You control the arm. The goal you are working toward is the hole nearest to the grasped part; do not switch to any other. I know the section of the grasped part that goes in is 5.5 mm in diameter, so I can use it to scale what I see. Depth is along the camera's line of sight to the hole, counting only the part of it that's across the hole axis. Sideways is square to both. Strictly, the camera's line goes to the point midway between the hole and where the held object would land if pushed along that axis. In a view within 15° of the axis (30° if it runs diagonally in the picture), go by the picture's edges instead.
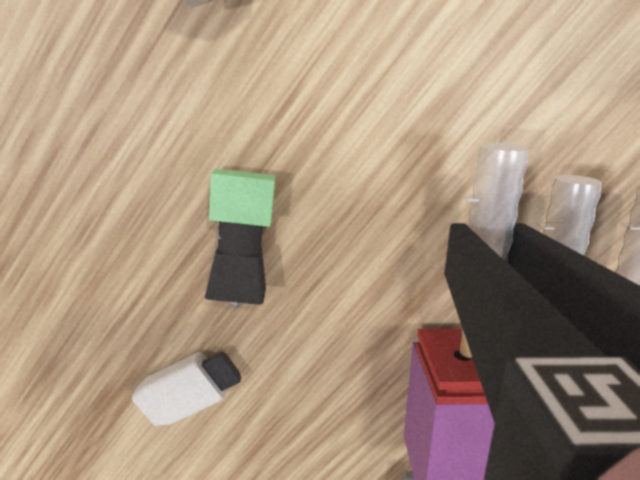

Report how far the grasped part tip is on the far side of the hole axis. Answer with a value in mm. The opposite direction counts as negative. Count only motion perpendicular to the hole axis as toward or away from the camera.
-5.3
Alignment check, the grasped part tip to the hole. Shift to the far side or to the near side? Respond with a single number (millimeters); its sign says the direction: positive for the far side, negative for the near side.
5.3
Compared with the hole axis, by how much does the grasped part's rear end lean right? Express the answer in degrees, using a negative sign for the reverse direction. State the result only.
1
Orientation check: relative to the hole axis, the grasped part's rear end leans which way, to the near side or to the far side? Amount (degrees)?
near side, 2°
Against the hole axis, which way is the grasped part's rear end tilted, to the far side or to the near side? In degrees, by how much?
near side, 2°
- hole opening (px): x=462, y=355
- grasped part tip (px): x=468, y=352
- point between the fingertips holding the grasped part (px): x=482, y=248
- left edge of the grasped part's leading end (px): x=459, y=350
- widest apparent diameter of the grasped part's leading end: 18 px
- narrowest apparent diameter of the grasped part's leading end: 10 px
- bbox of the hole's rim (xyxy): [453, 349, 472, 361]
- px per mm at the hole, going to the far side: 1.7
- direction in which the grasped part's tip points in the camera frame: [-0.01, 0.92, 0.39]
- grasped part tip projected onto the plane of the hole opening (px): x=466, y=365
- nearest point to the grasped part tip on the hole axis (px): x=464, y=342
